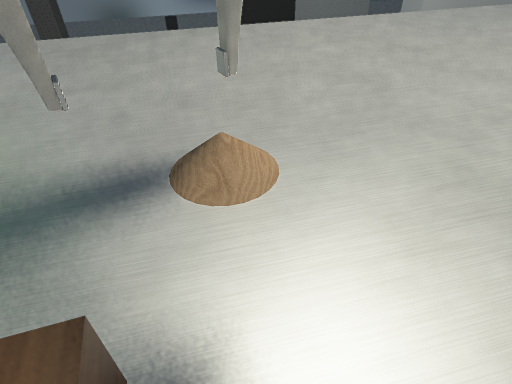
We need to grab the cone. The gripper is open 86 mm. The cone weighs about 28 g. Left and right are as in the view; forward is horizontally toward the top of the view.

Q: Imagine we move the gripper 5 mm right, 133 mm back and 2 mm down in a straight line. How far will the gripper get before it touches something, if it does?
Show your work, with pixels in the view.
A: Path of the gripper's tip: (151, 89) to (39, 299)
Height above the table: 62 mm to 61 mm
Nothing is in the way.
Answer: All the way
